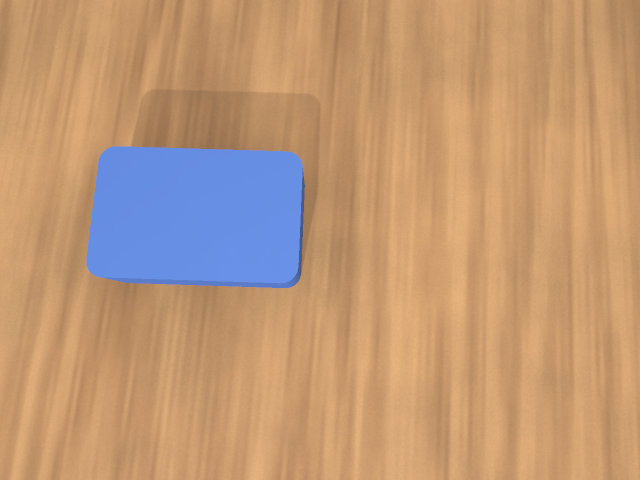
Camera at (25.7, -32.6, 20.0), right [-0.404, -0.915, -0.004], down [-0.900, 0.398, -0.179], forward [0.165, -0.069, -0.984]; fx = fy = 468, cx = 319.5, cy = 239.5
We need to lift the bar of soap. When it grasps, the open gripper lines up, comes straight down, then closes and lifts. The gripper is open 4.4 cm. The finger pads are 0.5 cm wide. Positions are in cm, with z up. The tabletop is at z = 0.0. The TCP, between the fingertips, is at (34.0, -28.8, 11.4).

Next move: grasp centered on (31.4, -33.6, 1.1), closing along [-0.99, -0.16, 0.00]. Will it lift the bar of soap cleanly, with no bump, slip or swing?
No
